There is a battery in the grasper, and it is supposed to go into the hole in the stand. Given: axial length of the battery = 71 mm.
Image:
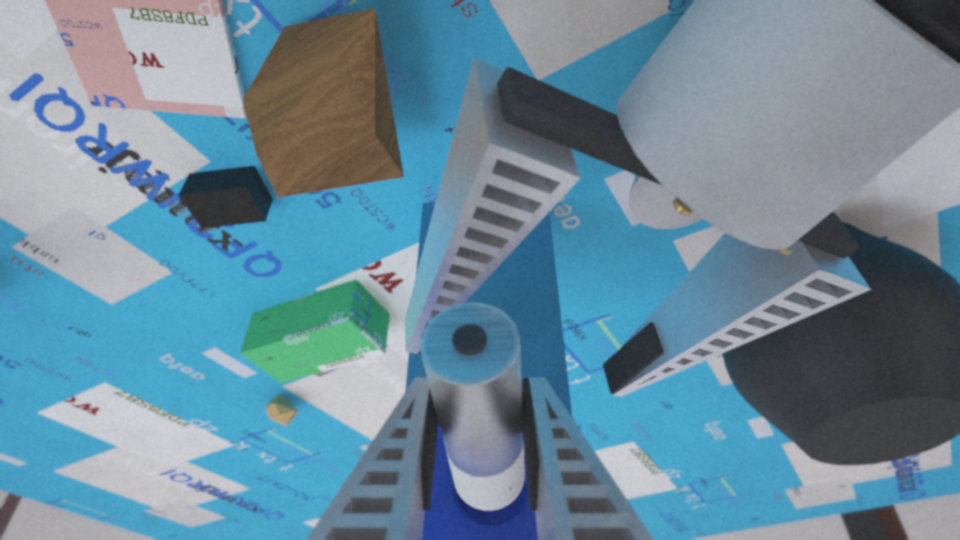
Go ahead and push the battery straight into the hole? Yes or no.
Yes. It's lined up and straight, so slide it straight in.
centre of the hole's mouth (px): (490, 485)
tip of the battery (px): (489, 475)
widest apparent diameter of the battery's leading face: 71 px
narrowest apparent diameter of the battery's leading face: 68 px
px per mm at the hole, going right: 3.3
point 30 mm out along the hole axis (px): (484, 442)
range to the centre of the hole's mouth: 19.6 cm
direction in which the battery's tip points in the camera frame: [0.07, 0.66, 0.75]
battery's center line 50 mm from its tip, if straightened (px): (476, 389)
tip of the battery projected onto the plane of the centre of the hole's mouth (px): (490, 485)
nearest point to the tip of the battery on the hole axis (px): (489, 475)
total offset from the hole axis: 0 mm
